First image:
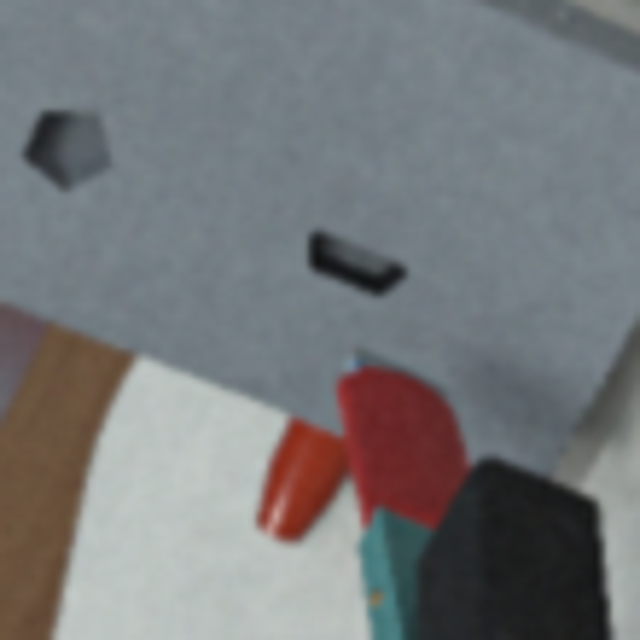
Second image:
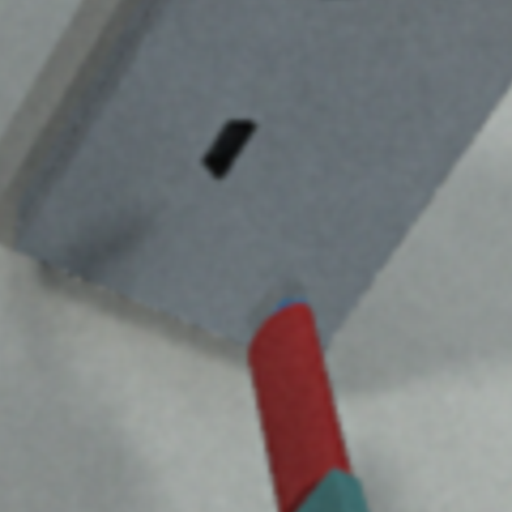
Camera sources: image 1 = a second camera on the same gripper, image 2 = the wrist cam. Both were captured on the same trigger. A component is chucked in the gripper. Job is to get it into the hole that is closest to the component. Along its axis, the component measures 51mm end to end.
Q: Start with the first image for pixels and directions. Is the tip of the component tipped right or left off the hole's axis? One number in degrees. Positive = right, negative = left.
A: -3
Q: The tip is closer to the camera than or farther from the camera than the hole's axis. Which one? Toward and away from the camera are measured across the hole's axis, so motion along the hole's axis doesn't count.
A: Closer
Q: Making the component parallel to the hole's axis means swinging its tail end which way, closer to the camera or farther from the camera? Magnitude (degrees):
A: Farther, 3°
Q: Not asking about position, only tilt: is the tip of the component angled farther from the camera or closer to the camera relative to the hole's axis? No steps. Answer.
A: Farther
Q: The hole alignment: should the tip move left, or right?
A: Left
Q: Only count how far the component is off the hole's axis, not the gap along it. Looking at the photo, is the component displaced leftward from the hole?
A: No
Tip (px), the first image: (390, 378)
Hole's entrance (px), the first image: (353, 265)
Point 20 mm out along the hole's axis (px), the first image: (362, 381)
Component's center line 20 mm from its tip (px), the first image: (420, 502)
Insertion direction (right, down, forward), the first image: [-0.06, -0.46, 0.89]
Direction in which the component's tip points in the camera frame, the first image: [-0.12, -0.40, 0.91]
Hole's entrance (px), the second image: (227, 147)
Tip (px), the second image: (272, 302)
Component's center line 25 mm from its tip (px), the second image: (313, 489)
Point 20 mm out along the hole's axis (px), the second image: (240, 255)
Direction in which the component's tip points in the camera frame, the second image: [-0.12, -0.49, 0.86]
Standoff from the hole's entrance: 2.5 cm
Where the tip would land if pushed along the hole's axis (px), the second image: (252, 161)
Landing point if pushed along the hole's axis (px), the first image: (376, 232)
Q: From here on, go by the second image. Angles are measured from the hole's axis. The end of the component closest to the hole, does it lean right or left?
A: It leans left.
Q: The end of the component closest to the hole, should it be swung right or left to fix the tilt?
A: It should be swung right.
